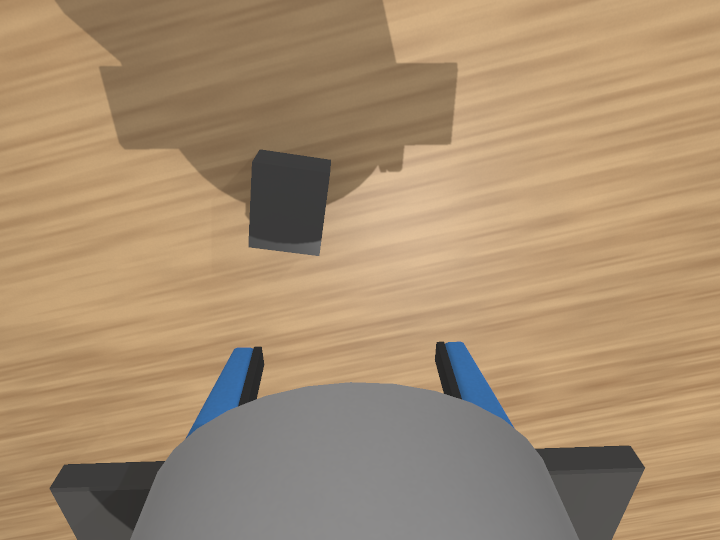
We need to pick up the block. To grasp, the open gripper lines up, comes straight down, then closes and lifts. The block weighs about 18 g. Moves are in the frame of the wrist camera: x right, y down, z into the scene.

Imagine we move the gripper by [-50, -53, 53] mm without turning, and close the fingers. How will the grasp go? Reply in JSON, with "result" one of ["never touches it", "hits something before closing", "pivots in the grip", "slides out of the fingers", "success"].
{"result": "hits something before closing"}

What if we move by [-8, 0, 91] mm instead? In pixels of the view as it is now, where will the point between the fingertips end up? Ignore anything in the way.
[338, 319]

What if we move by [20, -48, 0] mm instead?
[416, 189]
